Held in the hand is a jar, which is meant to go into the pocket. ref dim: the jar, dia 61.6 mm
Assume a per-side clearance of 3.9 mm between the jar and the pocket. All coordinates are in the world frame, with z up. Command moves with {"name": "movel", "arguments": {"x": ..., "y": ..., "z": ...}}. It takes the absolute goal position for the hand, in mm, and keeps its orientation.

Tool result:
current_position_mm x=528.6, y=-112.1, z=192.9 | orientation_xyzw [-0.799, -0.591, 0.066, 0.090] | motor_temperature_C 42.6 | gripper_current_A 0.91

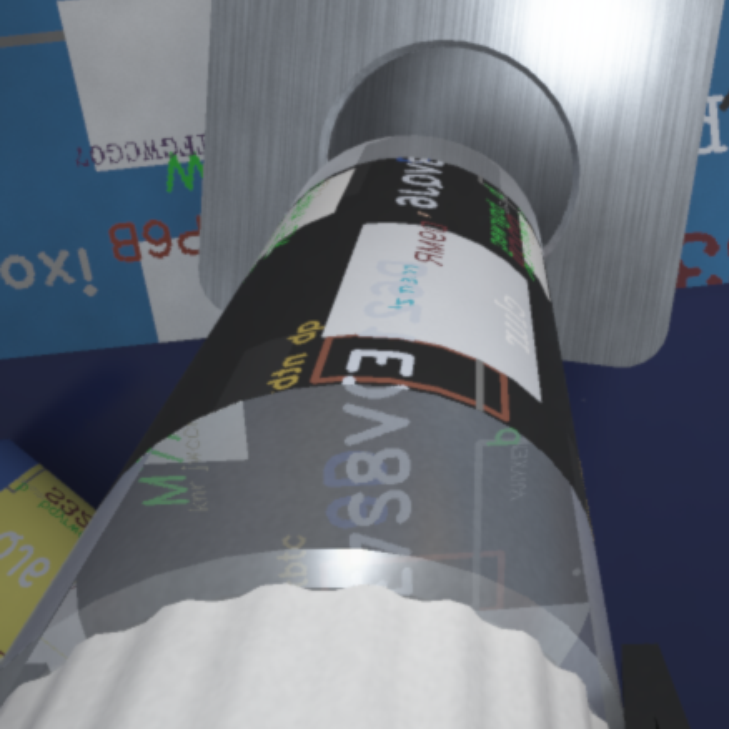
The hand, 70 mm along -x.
{"name": "movel", "arguments": {"x": 458.6, "y": -112.1, "z": 192.9}}

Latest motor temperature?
42.6 C
